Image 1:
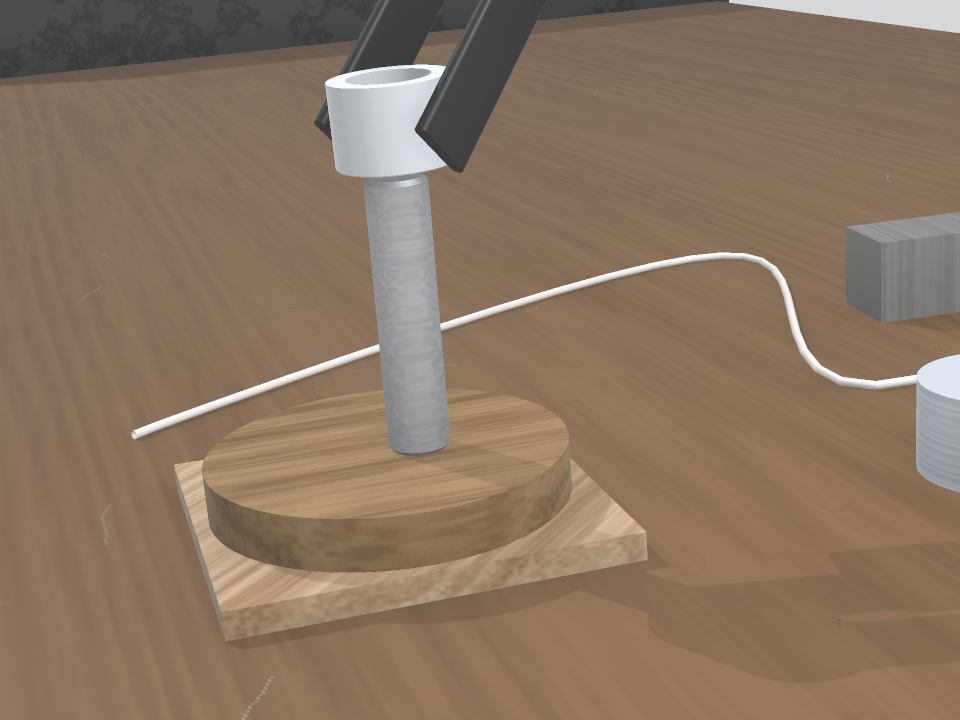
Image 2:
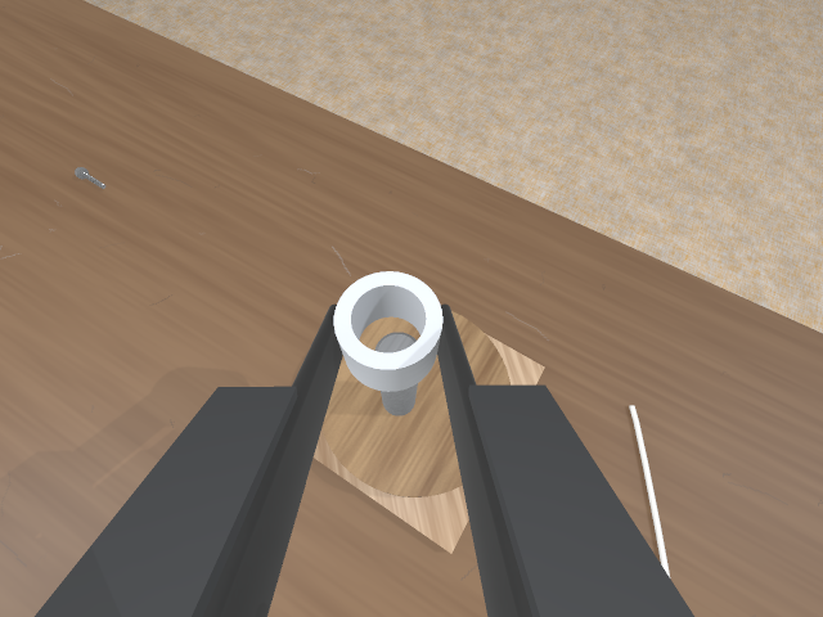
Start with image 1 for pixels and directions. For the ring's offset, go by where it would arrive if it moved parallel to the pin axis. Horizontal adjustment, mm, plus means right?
-1 mm
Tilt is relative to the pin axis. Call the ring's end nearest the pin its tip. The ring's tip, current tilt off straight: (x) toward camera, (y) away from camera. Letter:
y
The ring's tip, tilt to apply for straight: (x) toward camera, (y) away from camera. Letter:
x
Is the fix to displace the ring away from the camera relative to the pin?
Yes
